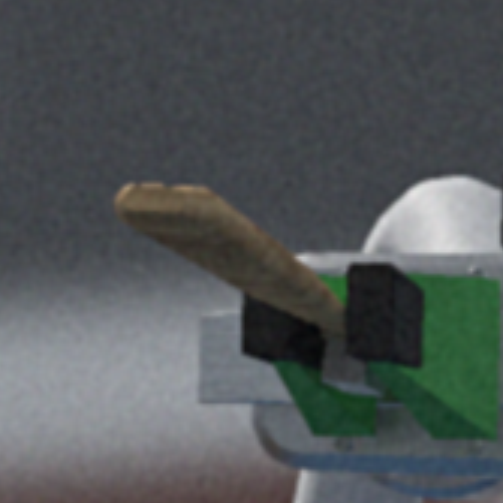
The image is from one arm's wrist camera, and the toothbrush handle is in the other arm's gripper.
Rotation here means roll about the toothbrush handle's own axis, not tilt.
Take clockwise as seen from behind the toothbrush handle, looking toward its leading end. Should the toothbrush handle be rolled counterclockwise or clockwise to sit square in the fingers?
Clockwise
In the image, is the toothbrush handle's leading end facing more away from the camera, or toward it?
Toward
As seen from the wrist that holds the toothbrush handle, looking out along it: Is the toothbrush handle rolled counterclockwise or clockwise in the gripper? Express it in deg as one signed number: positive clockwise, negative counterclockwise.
-5.6
